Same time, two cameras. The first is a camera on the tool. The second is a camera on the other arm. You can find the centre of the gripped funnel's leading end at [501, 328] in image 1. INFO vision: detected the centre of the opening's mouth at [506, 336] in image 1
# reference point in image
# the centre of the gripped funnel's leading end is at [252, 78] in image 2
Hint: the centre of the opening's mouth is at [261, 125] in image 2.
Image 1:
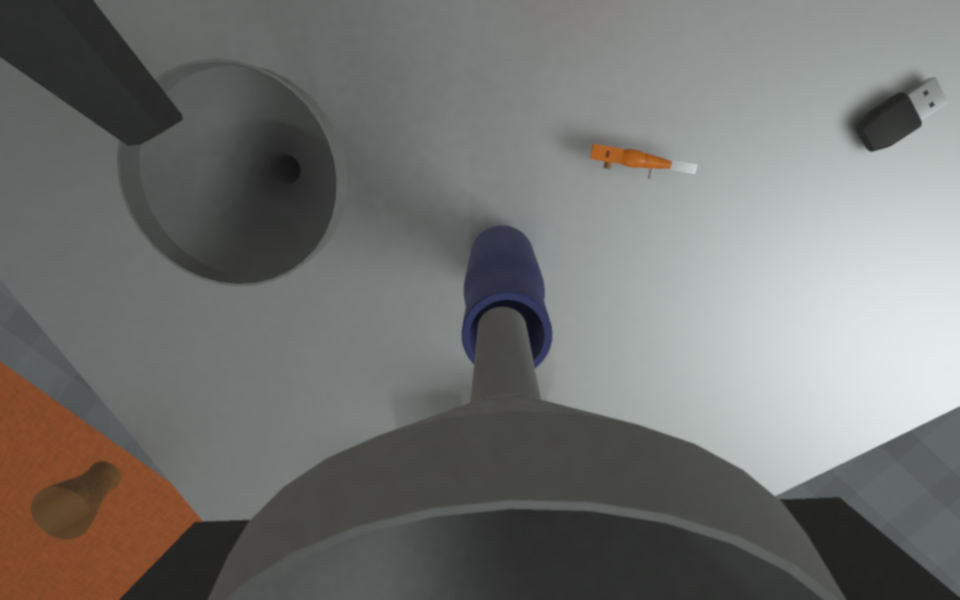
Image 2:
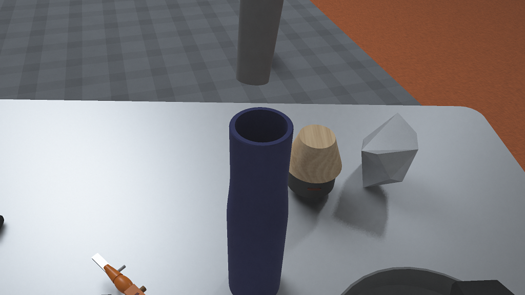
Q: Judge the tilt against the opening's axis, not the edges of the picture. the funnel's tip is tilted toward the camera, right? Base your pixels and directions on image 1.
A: yes
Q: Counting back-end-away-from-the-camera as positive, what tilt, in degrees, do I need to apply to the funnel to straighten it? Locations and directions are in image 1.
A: -12 degrees
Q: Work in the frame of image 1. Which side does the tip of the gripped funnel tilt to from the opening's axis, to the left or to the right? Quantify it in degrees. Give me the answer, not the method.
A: 0 deg
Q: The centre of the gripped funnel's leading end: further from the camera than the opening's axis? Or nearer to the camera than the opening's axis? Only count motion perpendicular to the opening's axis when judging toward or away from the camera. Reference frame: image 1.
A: Nearer
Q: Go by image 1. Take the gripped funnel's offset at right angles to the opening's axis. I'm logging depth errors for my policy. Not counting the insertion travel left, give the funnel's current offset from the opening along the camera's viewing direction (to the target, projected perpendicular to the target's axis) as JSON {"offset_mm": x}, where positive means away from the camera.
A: {"offset_mm": -10.5}
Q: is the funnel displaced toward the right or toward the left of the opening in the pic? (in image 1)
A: toward the left
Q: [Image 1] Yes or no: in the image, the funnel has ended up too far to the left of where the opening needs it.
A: Yes
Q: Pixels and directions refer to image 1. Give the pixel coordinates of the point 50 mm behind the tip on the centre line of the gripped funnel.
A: [510, 504]
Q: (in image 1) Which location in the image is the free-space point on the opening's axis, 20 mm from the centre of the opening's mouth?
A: [508, 364]
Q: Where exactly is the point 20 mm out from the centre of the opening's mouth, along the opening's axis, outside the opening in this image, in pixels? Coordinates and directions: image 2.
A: [263, 78]
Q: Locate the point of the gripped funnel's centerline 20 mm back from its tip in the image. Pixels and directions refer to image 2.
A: [260, 12]
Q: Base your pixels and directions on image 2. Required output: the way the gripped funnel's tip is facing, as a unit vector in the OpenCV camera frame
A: [-0.12, 0.86, 0.50]
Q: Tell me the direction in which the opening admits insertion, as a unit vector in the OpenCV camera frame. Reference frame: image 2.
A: [-0.03, 0.76, 0.65]
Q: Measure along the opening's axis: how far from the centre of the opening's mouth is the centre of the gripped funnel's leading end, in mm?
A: 25.7 mm
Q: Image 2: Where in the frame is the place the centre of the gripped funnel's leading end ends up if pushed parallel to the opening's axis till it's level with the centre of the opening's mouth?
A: [250, 142]
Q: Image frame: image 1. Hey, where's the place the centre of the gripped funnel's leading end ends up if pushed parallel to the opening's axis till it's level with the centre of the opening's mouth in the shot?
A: [500, 297]
